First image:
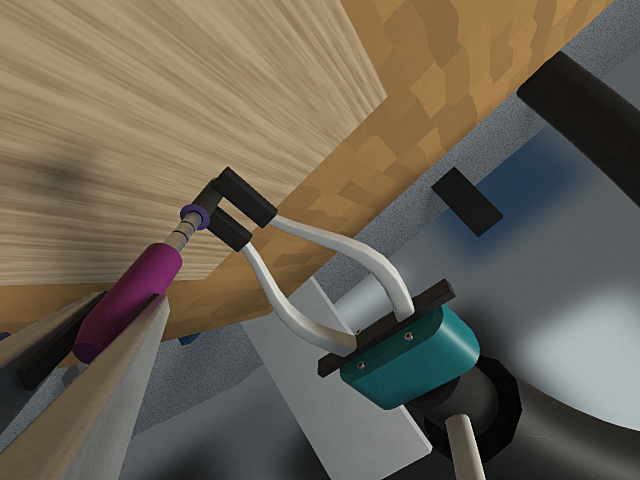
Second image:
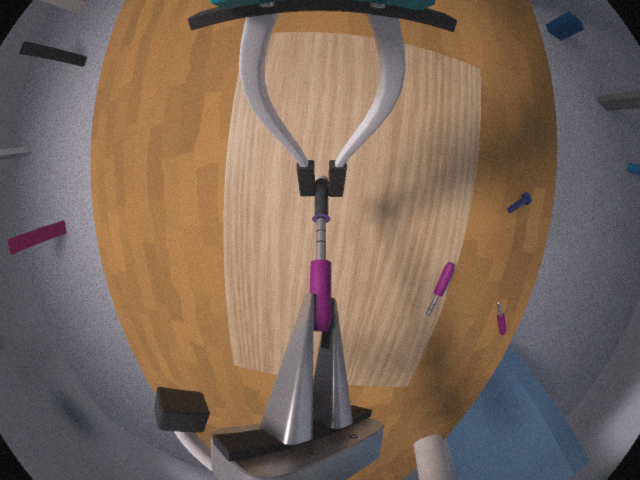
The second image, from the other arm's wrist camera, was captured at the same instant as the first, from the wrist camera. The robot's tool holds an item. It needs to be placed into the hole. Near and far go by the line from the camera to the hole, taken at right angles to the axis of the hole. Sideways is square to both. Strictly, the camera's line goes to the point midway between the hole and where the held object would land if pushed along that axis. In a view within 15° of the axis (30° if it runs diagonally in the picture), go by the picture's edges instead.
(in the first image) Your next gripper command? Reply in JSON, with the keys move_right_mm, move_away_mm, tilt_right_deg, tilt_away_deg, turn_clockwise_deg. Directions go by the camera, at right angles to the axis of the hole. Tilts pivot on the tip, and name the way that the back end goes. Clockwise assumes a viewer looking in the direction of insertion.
{"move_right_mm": 0.1, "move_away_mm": 0.1, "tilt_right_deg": 0, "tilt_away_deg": 0, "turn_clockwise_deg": 0}

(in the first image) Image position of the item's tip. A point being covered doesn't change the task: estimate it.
[194, 217]

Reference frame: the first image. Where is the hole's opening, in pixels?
[194, 217]

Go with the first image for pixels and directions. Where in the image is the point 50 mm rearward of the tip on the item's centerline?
[133, 298]

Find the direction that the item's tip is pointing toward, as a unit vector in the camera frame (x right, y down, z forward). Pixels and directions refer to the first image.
[0.04, -0.53, 0.85]

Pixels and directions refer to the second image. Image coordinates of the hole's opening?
[321, 219]

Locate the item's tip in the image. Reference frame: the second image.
[321, 219]

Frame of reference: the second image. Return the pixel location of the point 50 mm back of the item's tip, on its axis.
[320, 295]

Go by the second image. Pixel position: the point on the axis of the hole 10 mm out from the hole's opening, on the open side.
[321, 232]

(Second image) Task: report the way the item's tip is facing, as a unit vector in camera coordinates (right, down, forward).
[0.01, -0.90, 0.43]

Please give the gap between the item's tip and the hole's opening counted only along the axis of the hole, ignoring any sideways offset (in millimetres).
0 mm

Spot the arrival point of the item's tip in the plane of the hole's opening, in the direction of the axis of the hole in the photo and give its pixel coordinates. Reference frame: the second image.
[321, 219]

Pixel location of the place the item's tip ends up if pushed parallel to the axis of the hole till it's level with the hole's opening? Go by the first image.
[194, 217]

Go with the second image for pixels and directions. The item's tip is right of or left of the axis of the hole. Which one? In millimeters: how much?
0 mm
